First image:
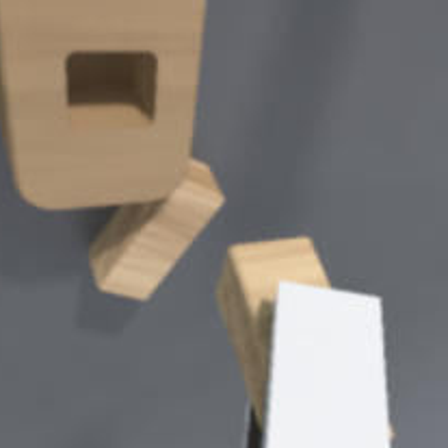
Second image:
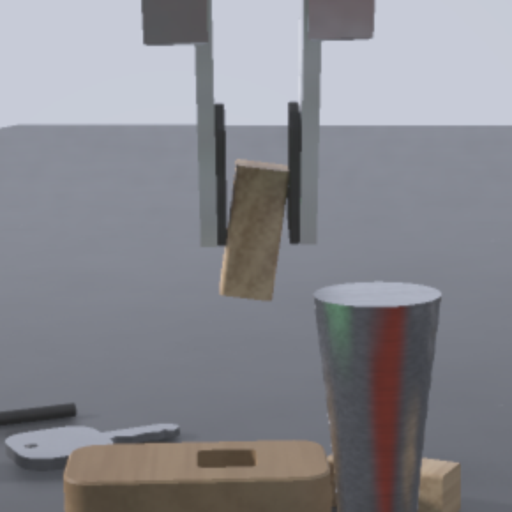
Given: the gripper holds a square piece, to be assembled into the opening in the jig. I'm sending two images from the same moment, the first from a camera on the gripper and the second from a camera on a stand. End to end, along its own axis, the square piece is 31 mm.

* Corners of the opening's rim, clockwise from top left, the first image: (64, 50), (158, 50), (154, 127), (68, 132)
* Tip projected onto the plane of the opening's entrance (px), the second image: (248, 442)
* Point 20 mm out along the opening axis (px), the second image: (225, 376)
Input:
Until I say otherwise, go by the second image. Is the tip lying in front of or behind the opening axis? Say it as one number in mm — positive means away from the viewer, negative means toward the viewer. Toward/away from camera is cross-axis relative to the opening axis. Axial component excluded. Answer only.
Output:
+13
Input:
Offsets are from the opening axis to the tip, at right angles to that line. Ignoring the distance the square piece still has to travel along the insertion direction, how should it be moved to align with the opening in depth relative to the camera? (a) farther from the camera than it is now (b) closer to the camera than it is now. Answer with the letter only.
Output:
b
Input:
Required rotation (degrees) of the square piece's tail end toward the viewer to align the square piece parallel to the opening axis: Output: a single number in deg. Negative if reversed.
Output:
-1
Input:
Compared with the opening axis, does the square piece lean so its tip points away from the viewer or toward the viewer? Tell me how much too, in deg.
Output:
Away, 1°
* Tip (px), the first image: (261, 268)
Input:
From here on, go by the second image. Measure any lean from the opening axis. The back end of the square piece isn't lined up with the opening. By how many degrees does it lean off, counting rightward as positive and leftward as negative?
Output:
+9°
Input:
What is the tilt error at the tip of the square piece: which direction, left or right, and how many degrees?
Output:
Left, 9°
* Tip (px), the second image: (245, 293)
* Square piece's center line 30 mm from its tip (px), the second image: (262, 170)
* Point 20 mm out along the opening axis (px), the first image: (145, 169)
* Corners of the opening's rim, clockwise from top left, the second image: (197, 450), (255, 448), (258, 466), (197, 468)
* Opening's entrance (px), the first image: (112, 92)
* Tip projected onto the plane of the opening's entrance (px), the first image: (186, 118)
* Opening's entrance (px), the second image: (227, 458)
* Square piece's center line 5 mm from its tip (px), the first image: (272, 296)
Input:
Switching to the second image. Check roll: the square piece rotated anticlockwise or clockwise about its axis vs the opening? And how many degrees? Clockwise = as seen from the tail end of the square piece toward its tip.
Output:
0°
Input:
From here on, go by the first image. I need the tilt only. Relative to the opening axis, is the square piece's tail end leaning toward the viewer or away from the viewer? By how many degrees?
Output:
Away, 8°
